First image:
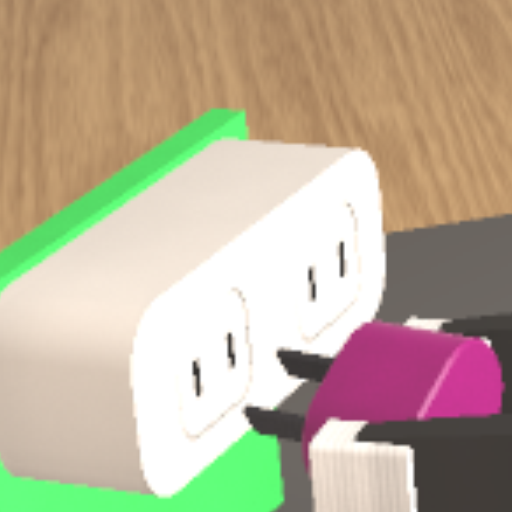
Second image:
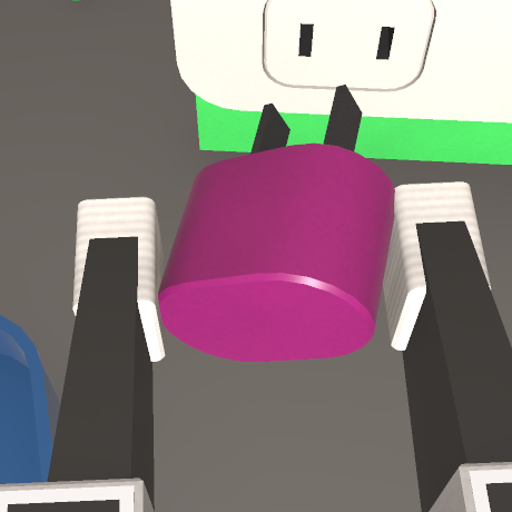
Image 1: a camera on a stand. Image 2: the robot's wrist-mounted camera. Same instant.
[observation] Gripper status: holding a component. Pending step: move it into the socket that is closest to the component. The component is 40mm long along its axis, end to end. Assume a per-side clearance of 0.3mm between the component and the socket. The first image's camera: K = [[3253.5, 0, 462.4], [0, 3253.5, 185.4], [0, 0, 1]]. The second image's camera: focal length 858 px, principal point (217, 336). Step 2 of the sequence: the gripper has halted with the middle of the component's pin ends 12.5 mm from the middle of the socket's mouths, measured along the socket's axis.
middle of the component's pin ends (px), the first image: (266, 390)
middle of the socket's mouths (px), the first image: (214, 364)
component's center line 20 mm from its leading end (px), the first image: (360, 408)
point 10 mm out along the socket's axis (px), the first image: (264, 369)
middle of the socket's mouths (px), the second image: (345, 42)
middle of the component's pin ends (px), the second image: (313, 107)
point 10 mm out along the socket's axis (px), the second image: (344, 88)
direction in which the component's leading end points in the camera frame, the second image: [0.23, -0.86, 0.45]
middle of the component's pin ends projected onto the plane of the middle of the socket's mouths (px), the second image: (315, 48)
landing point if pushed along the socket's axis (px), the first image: (202, 382)
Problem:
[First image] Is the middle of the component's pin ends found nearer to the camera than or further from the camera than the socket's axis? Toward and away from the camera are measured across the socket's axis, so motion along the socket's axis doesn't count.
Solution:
nearer
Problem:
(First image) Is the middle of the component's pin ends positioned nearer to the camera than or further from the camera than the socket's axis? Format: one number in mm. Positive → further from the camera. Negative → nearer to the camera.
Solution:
-3.5
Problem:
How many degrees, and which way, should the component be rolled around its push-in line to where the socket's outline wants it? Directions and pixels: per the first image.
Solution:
30.0° clockwise.
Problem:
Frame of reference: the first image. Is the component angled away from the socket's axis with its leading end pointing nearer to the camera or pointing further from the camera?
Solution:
further
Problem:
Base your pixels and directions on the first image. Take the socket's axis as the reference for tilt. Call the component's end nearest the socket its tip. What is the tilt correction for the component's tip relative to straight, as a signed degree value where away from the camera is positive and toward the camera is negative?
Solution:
-7.7°
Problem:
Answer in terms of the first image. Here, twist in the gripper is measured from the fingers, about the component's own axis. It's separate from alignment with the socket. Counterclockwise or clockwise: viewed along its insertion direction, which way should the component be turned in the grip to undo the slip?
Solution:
It should be turned clockwise in the grip.
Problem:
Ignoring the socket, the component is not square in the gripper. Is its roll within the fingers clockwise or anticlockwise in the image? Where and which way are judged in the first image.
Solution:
Anticlockwise
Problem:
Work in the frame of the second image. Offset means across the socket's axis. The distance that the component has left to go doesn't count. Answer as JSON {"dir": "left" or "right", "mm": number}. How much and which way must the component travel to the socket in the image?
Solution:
{"dir": "right", "mm": 4.7}
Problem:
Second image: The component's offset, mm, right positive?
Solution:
-4.7 mm
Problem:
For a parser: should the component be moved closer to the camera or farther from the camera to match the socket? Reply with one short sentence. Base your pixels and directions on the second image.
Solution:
It should be moved closer to the camera.
